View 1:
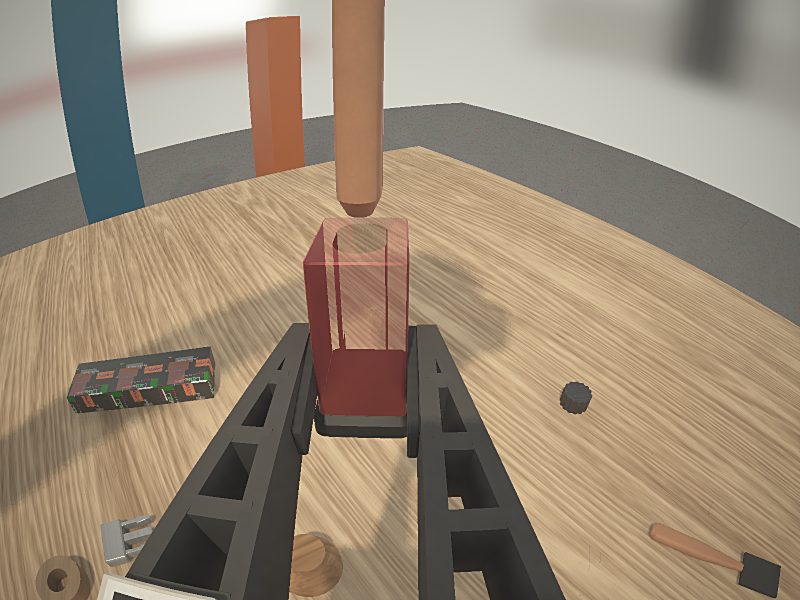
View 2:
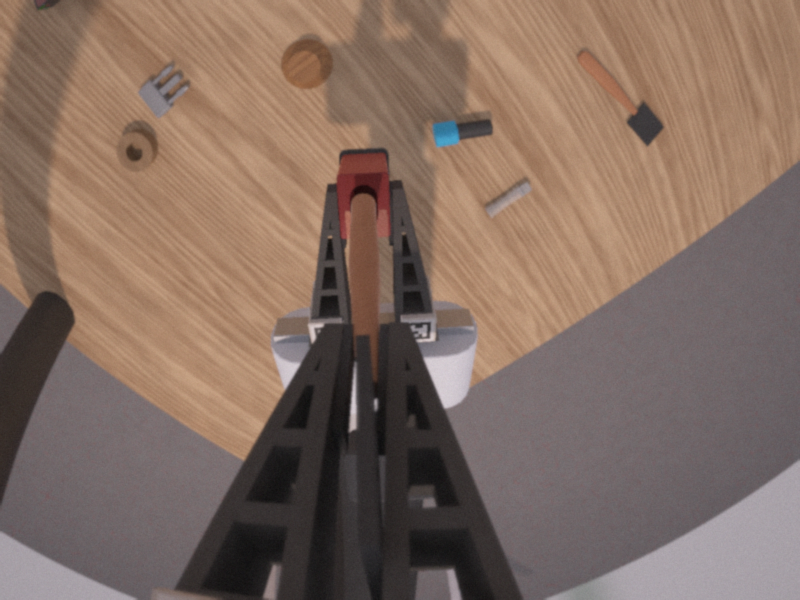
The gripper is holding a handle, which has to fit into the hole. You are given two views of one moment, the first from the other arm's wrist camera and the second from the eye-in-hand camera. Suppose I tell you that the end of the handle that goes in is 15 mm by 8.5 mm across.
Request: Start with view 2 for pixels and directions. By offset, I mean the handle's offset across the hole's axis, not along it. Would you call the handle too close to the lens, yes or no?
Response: Yes
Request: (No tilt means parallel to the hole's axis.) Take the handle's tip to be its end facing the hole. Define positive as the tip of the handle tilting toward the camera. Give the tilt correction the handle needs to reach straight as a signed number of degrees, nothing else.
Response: -5.3
